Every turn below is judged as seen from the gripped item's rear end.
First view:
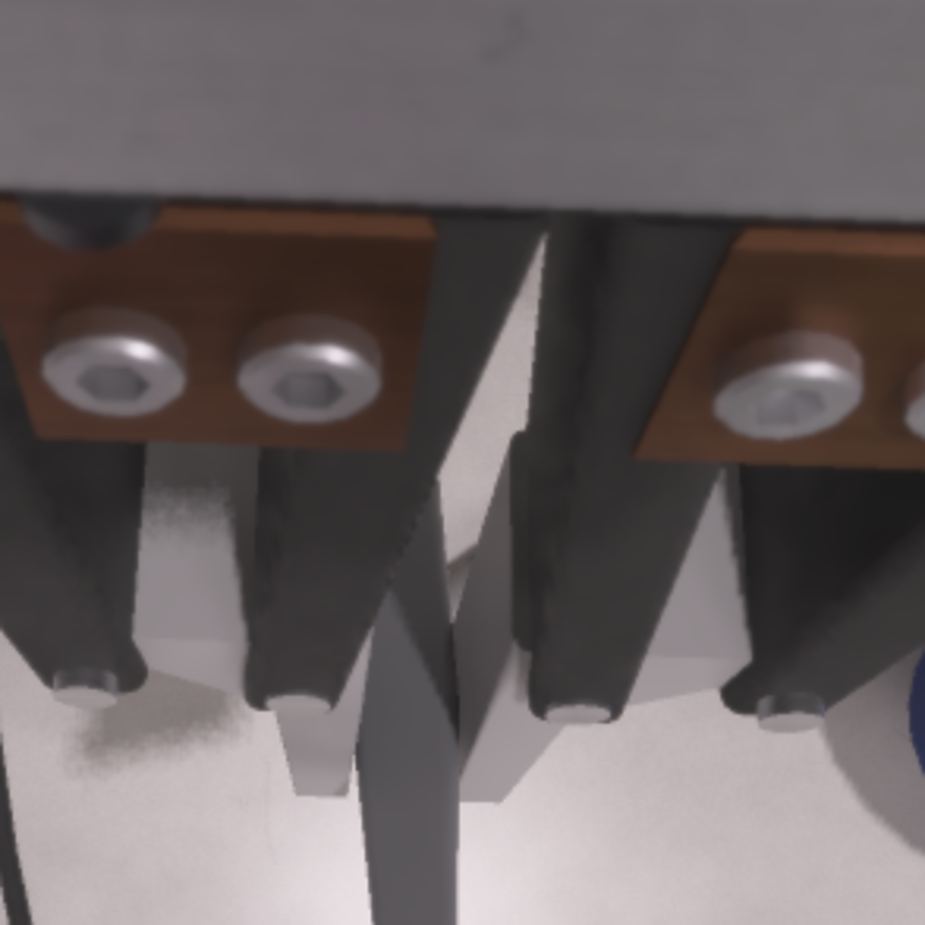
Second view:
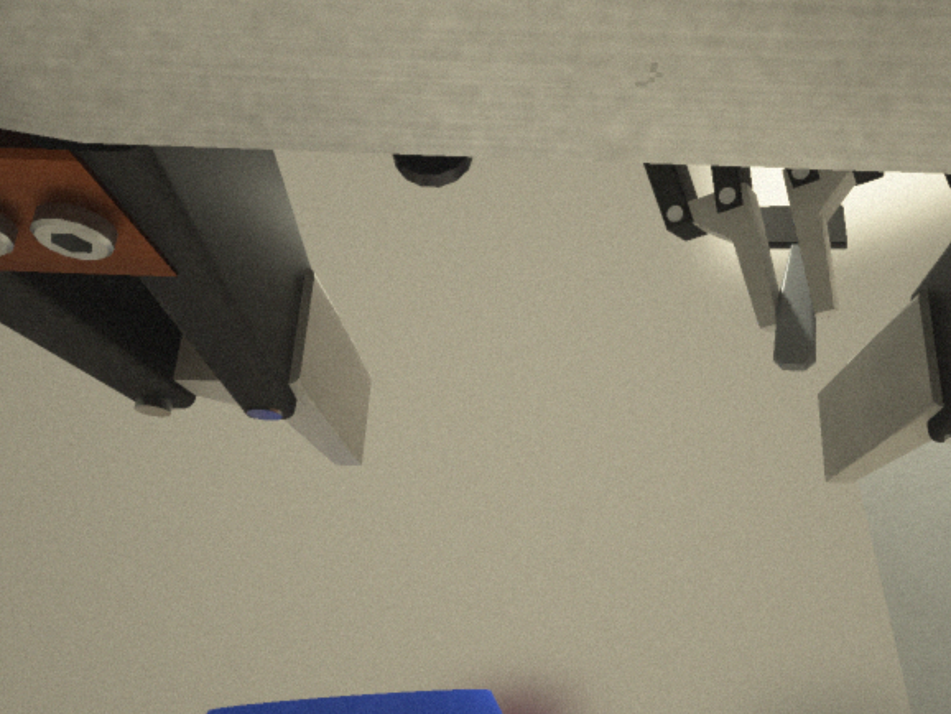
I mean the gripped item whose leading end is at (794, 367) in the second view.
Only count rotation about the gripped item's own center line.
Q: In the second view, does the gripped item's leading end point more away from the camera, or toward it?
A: toward

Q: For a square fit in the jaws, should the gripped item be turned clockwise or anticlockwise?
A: clockwise
